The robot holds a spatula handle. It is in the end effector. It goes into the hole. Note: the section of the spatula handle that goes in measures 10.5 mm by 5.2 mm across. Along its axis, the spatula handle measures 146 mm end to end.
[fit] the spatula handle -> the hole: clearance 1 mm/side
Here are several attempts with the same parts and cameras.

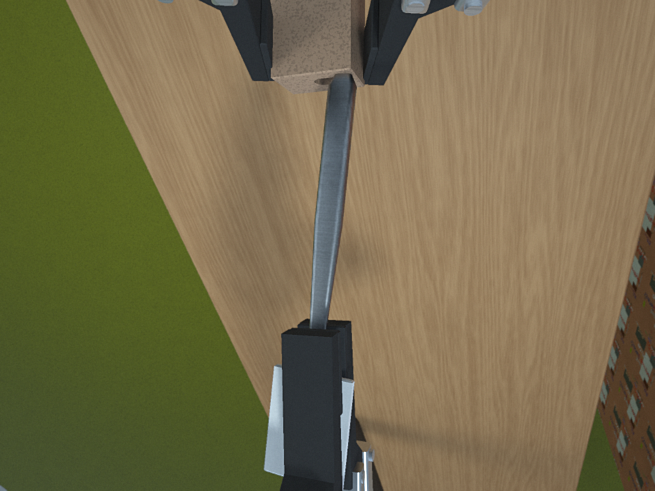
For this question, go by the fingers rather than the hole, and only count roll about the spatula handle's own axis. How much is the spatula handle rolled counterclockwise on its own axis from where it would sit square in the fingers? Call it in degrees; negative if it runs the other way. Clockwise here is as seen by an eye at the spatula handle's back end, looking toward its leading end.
0
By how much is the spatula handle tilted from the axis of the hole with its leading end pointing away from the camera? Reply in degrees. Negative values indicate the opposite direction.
1
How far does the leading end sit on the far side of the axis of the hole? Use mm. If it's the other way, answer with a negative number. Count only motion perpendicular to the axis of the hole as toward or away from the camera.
-7.4
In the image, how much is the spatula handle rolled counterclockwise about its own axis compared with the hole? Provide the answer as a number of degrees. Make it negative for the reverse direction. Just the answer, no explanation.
1
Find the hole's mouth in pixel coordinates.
(330, 80)
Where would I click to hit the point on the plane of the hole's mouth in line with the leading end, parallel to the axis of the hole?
(343, 73)
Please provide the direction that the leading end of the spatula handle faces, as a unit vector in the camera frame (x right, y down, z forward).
[0.10, -0.99, -0.03]

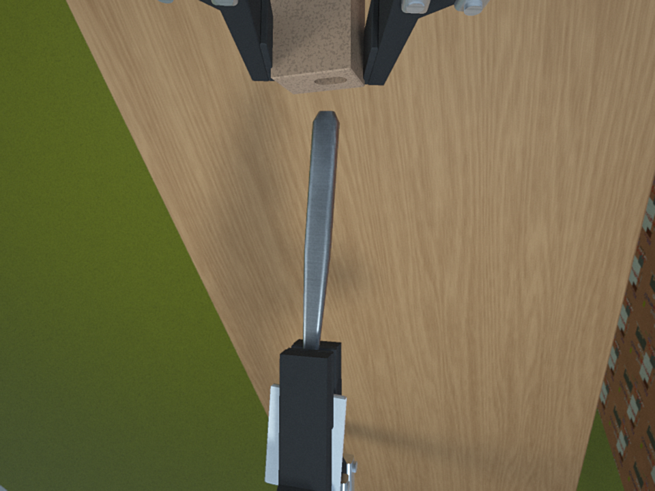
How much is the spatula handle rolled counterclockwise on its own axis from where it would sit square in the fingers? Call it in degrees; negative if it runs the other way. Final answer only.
0
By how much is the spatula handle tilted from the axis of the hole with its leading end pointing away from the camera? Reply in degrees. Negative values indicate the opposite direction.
0
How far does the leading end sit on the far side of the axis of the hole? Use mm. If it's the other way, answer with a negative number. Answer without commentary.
0.5
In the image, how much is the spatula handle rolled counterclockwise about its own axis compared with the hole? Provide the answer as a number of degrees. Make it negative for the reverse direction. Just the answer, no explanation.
-3
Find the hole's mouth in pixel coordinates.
(330, 80)
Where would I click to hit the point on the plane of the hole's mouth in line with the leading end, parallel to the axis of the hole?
(326, 81)
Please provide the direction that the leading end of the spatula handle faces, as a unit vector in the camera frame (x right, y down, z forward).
[0.07, -1.00, -0.06]
